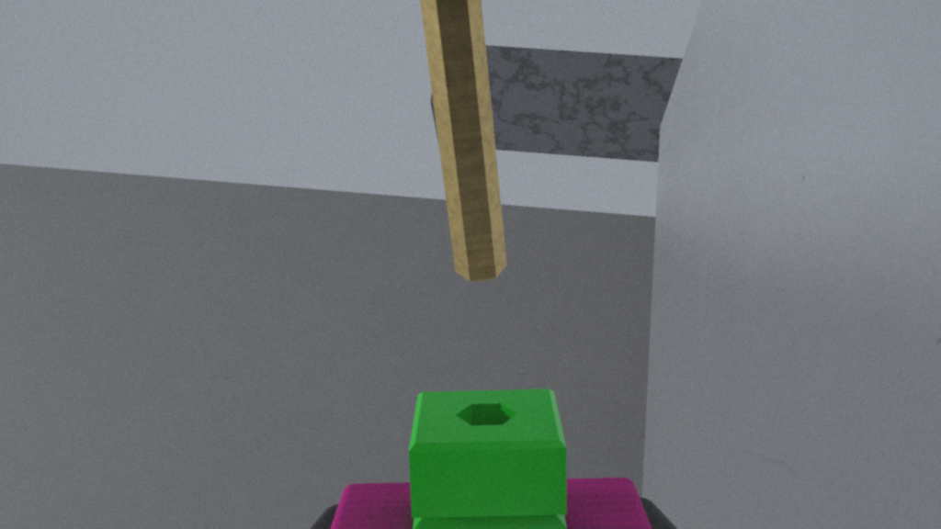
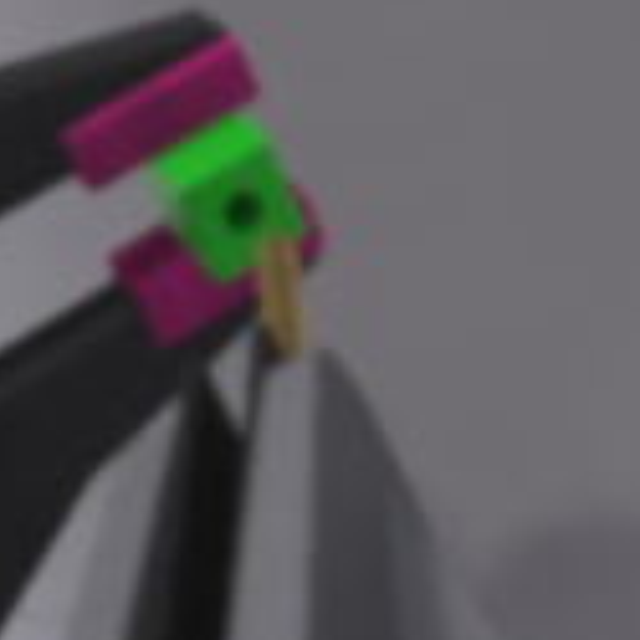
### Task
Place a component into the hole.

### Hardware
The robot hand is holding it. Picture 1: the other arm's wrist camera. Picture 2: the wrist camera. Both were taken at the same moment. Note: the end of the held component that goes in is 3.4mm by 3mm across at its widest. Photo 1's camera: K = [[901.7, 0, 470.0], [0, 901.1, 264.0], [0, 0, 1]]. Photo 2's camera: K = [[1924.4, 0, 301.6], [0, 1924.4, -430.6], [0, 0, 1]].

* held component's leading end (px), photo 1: [481, 271]
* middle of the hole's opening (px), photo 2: [243, 211]
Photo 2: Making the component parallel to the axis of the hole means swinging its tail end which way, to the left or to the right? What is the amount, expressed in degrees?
right, 15.9°
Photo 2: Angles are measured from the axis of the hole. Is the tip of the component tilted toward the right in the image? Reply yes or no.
yes
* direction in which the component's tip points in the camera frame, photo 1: [0.10, 0.87, 0.49]
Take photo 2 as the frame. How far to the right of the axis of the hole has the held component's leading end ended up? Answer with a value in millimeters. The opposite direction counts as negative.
0
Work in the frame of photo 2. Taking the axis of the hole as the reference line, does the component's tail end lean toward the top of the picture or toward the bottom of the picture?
down
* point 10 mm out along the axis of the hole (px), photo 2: [278, 247]
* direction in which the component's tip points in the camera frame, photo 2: [-0.06, -0.03, 1.00]
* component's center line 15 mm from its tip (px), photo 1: [456, 48]
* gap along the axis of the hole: 10 mm
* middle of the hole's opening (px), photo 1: [486, 414]
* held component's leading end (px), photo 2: [276, 248]
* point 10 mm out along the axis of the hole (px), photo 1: [482, 274]
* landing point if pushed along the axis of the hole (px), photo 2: [240, 212]
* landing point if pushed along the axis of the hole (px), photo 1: [485, 415]
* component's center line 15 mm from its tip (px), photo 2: [284, 322]
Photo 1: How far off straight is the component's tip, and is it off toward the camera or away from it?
15.5°, away from the camera
